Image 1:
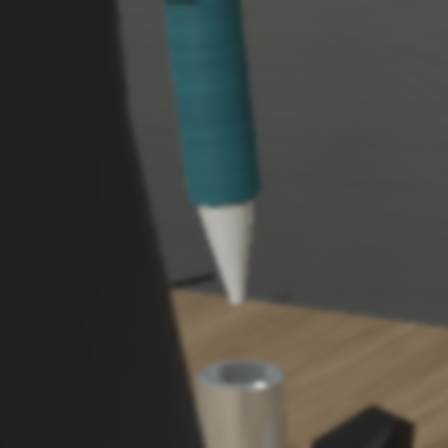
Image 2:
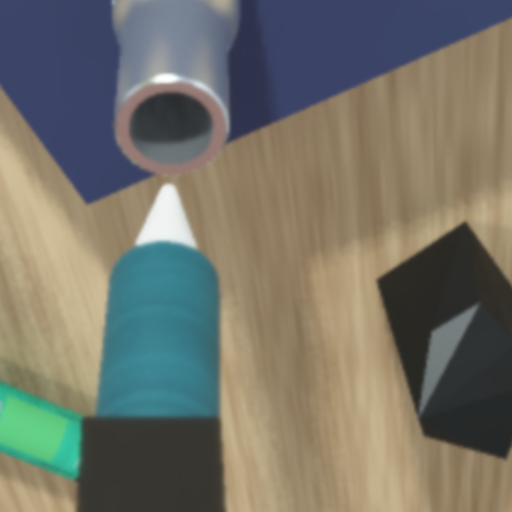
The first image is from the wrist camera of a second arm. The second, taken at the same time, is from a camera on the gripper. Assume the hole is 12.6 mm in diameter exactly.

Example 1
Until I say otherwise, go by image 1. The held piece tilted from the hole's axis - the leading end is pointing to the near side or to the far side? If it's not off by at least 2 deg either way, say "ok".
far side
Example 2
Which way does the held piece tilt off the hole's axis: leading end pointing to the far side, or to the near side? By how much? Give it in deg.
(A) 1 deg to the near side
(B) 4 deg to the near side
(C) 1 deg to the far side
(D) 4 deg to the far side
D
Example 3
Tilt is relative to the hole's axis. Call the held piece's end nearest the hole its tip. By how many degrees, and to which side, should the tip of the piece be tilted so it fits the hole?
4° to the left
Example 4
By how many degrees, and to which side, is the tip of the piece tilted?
4° to the right
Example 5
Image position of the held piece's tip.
[237, 302]
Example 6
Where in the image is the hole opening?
[240, 373]
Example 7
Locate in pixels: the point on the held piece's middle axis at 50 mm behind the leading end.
[208, 53]
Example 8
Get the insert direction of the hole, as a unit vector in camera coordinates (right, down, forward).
[0.08, 0.97, 0.23]
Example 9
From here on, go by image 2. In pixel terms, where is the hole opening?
[171, 129]
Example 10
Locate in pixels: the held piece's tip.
[168, 191]
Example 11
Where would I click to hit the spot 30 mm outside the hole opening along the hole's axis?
[165, 264]
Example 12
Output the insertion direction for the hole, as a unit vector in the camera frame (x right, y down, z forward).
[0.04, -0.77, 0.63]
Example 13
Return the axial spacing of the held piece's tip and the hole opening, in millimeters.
15 mm
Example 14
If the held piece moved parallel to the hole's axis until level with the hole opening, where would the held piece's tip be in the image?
[171, 129]
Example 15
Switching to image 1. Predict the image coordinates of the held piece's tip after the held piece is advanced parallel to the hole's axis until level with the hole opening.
[240, 373]
